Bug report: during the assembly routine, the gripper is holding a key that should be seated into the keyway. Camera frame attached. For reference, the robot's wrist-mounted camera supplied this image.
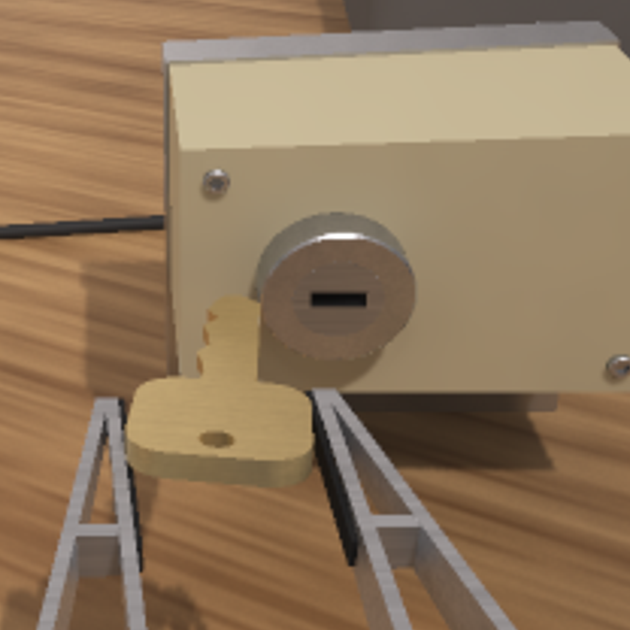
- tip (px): (233,302)
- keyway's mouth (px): (338,300)
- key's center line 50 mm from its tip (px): (216,457)
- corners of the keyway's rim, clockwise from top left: (310,292), (367,291), (366,307), (309,308)
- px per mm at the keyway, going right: 6.7
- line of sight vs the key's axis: 20°
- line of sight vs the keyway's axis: 34°
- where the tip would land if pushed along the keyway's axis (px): (227,266)
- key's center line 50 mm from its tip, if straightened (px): (275,544)
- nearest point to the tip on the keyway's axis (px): (350,337)
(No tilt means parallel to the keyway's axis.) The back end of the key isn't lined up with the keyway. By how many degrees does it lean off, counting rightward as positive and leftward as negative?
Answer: -4°
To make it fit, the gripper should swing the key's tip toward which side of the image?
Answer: Left
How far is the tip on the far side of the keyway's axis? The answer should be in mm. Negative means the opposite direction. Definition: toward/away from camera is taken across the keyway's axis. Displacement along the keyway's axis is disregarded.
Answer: -10.2
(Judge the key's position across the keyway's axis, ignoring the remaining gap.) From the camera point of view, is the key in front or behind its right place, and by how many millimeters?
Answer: In front, 10.2 mm
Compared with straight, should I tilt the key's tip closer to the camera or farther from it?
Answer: Closer to the camera.
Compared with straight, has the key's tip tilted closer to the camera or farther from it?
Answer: Farther from the camera.
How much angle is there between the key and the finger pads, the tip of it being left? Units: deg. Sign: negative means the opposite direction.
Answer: -11
